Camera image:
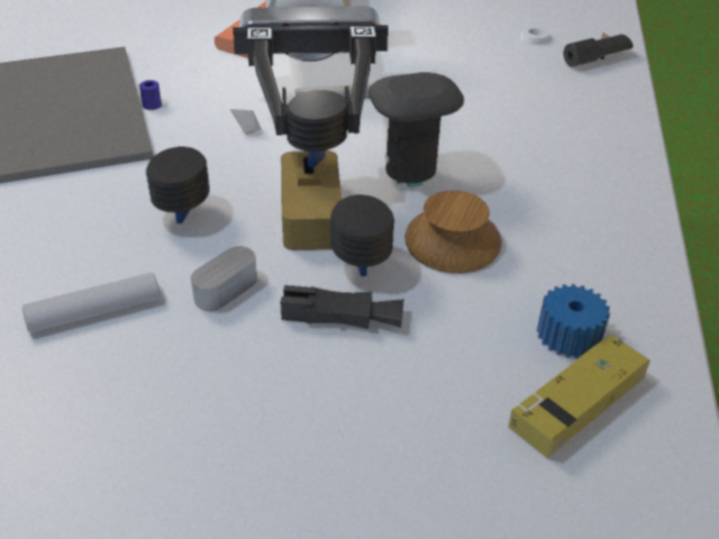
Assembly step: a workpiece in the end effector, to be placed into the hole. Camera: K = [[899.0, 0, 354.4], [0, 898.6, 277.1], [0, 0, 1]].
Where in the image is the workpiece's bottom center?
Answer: (317,161)
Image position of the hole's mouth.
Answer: (308,165)
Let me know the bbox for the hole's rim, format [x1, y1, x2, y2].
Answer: [303, 156, 313, 174]
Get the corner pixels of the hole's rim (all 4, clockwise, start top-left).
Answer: (303,157), (312,156), (313,173), (304,174)
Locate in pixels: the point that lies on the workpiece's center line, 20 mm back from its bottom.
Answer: (317,132)
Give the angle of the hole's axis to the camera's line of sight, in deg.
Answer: 55
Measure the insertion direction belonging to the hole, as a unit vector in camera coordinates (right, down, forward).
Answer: [-0.02, 0.74, 0.67]
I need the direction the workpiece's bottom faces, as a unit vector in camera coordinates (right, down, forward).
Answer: [-0.03, 0.79, 0.61]
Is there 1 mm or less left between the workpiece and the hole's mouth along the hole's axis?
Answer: yes
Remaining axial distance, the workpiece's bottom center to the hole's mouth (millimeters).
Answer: 1 mm
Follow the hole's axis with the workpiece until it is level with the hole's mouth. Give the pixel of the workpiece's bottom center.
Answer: (317,162)
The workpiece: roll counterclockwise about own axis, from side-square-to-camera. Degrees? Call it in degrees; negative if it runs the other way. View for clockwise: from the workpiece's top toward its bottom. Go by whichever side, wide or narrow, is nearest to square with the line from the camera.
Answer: -28
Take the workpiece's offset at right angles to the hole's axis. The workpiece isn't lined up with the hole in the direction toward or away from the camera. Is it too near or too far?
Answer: Too far
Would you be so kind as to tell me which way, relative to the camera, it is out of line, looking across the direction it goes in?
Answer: Away from the camera
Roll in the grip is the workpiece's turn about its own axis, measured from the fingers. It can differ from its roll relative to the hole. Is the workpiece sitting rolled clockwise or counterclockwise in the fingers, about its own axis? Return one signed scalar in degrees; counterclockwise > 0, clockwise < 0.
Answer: -30
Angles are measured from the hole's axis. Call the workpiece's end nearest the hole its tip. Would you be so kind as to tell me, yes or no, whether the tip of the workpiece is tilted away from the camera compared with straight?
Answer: No
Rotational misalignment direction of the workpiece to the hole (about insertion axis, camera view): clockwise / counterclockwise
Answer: clockwise
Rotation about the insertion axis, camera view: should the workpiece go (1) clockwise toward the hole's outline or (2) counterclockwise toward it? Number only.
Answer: 2
